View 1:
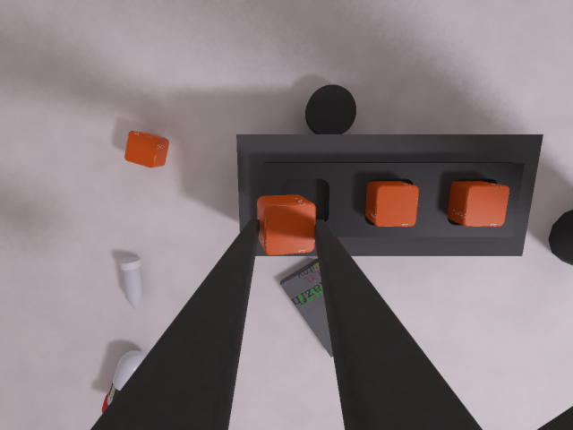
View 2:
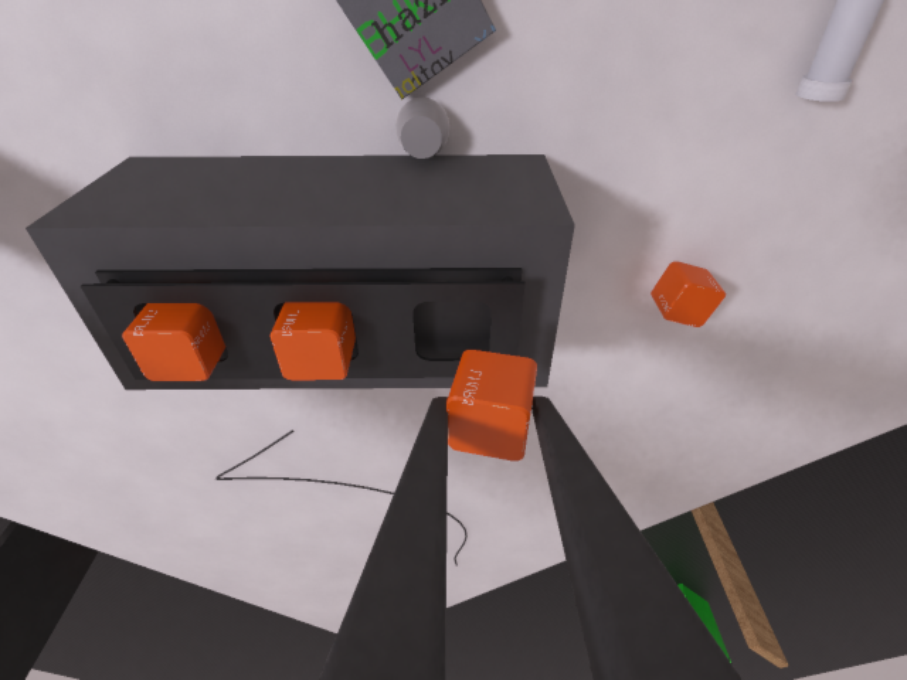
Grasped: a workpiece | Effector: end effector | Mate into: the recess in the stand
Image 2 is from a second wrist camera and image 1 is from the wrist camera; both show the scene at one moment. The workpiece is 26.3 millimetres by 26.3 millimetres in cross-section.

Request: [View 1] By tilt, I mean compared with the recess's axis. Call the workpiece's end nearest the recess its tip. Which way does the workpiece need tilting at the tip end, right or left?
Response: Right
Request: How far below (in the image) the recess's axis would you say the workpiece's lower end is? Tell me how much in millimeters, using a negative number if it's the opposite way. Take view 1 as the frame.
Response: 3
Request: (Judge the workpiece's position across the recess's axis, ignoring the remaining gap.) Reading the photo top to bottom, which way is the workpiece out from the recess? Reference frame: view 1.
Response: Toward the bottom
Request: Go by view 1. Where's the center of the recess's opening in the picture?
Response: x=305, y=202
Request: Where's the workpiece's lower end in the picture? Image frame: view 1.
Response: x=280, y=217
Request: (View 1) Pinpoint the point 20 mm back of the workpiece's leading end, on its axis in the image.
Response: x=288, y=226
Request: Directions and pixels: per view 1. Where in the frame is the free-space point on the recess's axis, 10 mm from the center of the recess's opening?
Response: x=306, y=205
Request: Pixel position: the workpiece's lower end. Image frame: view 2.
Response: x=498, y=379
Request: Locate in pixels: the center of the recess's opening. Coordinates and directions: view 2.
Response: x=452, y=332
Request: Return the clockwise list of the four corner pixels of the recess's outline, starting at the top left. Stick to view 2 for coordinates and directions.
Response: x=411, y=301, x=492, y=301, x=488, y=360, x=416, y=361
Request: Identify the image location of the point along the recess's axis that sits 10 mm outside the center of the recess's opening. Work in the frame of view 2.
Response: x=452, y=348
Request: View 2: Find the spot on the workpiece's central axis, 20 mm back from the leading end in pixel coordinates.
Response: x=488, y=420
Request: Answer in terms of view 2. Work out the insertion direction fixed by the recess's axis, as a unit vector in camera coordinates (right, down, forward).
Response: [0.00, -0.64, 0.77]
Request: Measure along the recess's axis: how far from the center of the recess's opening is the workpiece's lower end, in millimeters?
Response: 32 mm
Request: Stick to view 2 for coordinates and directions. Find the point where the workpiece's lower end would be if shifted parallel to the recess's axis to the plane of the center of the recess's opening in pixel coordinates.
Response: x=492, y=326
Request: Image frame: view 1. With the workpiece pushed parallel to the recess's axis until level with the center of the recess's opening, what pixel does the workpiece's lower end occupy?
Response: x=281, y=207
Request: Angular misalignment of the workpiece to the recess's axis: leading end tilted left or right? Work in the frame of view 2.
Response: right
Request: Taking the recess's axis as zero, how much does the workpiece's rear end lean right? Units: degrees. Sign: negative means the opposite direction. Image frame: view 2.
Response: -13
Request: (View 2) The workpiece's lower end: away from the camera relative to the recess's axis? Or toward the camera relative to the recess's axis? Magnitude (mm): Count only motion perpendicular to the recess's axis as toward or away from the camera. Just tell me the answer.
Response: toward, 2 mm
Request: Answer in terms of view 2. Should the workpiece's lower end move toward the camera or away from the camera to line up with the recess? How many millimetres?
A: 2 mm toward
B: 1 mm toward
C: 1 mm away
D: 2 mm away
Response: D
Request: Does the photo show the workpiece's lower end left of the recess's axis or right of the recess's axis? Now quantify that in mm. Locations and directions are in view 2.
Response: right, 17 mm
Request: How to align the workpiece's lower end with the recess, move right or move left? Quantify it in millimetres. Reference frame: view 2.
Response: left, 17 mm
